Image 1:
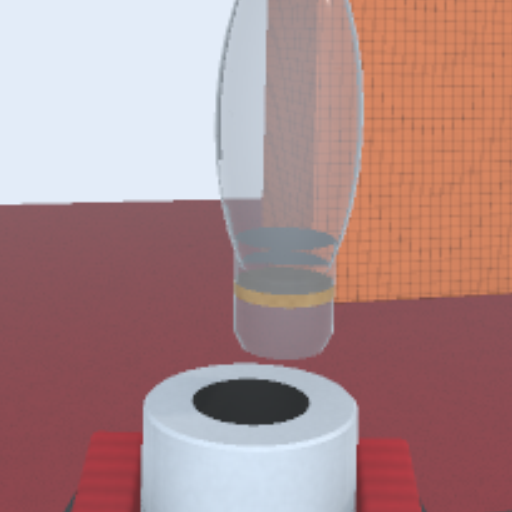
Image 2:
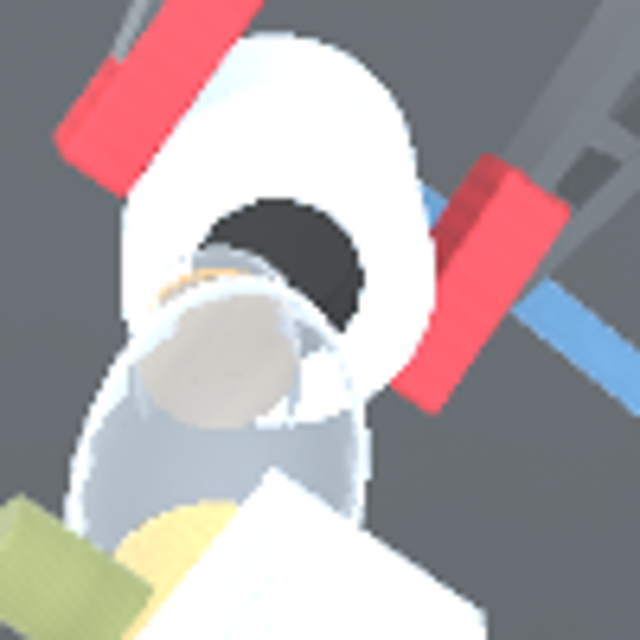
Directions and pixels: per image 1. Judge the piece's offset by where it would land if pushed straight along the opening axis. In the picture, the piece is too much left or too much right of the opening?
Too much right
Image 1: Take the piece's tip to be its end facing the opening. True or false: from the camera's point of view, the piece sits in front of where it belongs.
False
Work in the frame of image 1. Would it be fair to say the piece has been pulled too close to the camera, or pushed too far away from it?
pushed
